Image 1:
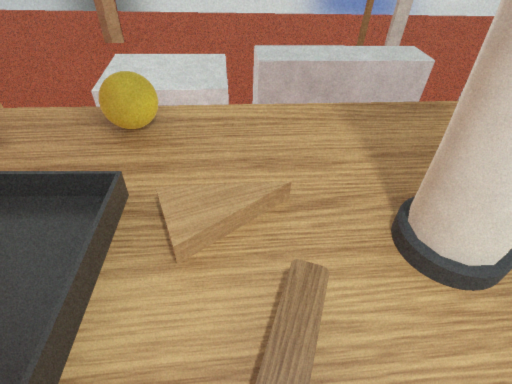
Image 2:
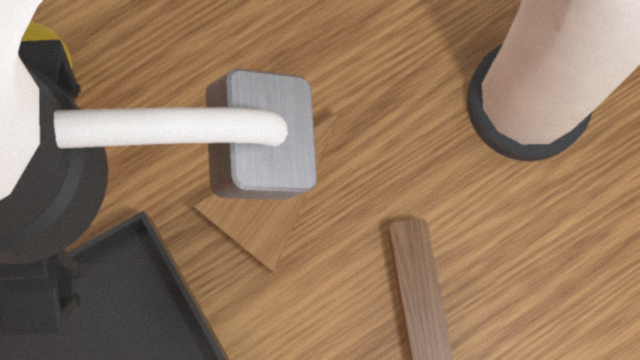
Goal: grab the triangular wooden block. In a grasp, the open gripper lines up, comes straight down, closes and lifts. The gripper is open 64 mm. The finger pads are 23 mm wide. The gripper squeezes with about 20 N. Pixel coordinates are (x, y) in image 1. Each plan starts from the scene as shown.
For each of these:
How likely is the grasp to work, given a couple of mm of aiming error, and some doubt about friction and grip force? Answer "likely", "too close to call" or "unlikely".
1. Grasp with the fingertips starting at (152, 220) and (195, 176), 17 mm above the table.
too close to call
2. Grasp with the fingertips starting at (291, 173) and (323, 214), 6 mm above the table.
unlikely
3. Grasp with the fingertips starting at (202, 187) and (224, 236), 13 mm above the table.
likely
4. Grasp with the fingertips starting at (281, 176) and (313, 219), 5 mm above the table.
likely
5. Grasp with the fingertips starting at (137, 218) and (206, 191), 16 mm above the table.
unlikely
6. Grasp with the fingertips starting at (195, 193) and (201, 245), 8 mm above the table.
unlikely
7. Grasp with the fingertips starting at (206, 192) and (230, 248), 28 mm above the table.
unlikely
